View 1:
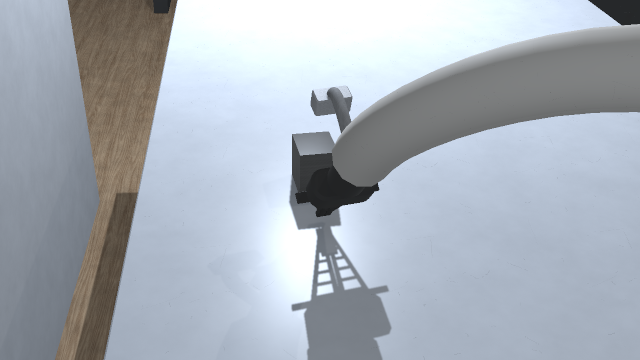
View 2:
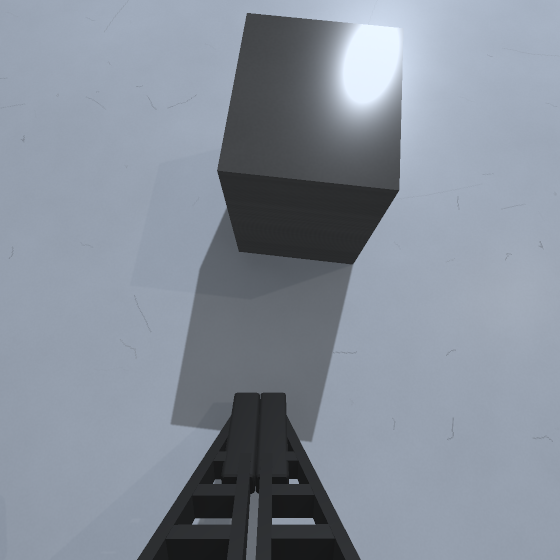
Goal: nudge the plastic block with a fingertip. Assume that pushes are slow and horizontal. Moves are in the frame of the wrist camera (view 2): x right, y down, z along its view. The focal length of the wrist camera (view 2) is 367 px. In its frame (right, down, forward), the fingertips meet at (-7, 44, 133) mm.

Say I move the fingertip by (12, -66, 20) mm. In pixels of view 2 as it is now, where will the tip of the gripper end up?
(292, 227)

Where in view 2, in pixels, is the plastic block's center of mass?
(308, 157)

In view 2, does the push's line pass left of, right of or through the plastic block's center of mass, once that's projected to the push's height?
Through it

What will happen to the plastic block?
It slides along with almost no turn.
